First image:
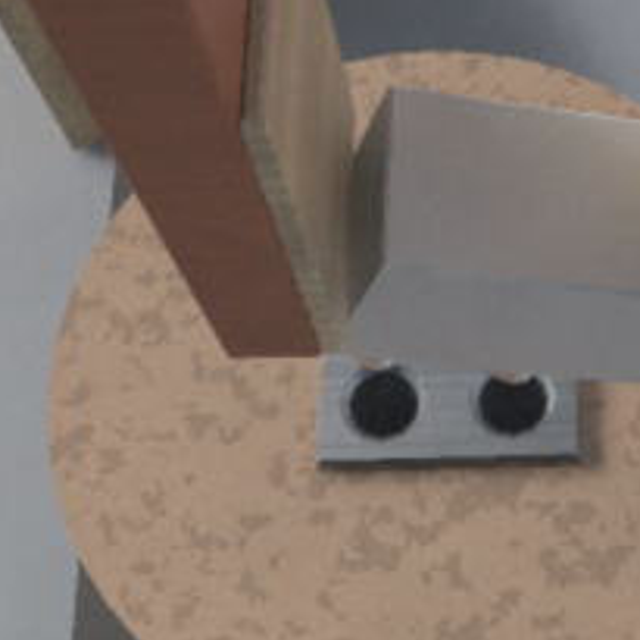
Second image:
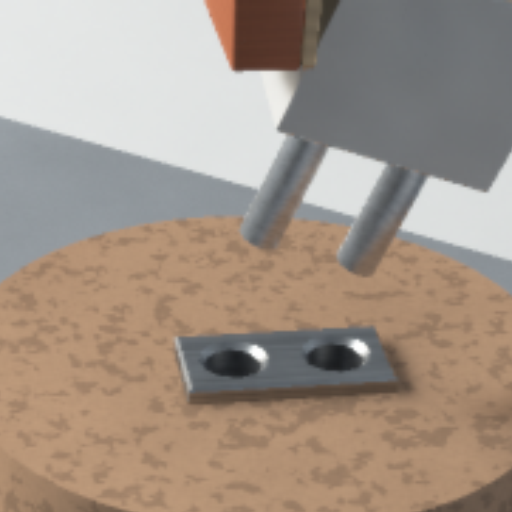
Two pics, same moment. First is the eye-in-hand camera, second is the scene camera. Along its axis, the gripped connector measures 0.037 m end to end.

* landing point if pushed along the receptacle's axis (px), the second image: (299,362)
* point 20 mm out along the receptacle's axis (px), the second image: (294,199)
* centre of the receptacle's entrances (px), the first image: (447,399)
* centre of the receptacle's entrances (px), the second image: (284,356)
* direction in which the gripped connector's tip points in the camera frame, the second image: [-0.36, 0.67, 0.65]
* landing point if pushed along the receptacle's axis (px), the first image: (463,414)
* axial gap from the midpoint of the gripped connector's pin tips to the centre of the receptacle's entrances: 14.4 mm
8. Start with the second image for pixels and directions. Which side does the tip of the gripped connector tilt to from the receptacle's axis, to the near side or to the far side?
far side
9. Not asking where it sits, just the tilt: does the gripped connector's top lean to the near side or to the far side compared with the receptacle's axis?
near side
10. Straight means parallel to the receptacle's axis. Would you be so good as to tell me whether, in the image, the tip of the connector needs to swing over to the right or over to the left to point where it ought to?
It needs to swing 21° over to the right.
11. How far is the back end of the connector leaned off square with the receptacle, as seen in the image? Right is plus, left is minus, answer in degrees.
21°
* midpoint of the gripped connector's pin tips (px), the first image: (444,349)
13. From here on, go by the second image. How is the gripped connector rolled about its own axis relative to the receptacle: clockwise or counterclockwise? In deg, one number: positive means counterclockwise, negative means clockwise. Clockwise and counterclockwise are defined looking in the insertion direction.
0
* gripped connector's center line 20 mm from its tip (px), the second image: (387,100)
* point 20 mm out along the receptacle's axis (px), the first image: (418,305)
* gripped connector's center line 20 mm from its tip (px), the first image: (503,275)
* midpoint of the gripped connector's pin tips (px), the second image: (307,250)
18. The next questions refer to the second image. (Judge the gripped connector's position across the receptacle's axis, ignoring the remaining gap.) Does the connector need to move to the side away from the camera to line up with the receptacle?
Yes
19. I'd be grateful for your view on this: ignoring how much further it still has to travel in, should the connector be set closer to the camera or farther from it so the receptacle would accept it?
farther
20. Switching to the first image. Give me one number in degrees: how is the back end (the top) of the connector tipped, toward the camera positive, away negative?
+13°
